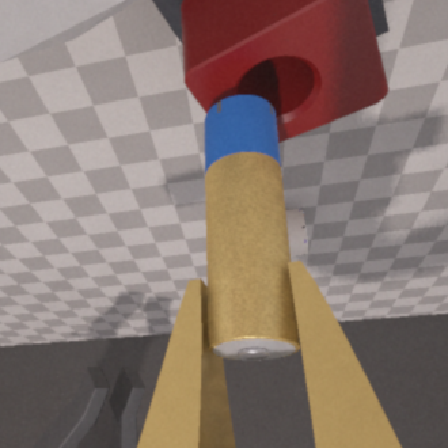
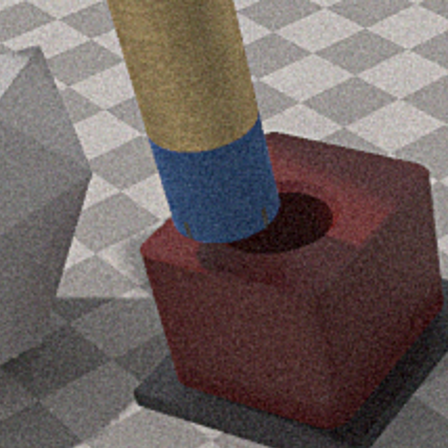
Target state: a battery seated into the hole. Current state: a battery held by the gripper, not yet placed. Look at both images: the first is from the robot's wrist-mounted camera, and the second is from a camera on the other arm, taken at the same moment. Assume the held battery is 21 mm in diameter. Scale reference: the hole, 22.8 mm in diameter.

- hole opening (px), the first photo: (275, 93)
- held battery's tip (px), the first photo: (239, 121)
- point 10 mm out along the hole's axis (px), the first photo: (279, 118)
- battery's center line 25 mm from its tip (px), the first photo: (243, 190)
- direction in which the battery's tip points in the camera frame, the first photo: [0.03, -0.91, 0.41]
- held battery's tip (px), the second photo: (226, 211)
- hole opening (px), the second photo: (276, 216)
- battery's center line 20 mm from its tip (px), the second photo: (202, 119)
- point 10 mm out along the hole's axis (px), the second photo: (267, 172)
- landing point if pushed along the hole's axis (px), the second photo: (234, 242)
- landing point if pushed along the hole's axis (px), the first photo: (237, 103)

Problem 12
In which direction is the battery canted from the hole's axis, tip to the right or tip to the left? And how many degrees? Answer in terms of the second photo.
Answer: 1° right

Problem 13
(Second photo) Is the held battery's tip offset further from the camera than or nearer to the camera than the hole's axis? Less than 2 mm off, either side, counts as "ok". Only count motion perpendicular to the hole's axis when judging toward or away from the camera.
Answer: nearer

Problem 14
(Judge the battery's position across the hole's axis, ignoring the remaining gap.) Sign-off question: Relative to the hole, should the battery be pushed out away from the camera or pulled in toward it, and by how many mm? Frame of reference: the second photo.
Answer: Out away from the camera, 6.5 mm

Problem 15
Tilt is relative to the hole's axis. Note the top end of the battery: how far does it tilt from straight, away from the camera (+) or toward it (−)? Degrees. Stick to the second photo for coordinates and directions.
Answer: -2°

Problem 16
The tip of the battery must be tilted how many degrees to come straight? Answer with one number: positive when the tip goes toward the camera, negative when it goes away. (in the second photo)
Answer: +2°

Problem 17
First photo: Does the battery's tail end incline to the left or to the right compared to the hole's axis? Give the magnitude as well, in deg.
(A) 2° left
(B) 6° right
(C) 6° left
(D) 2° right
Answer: A
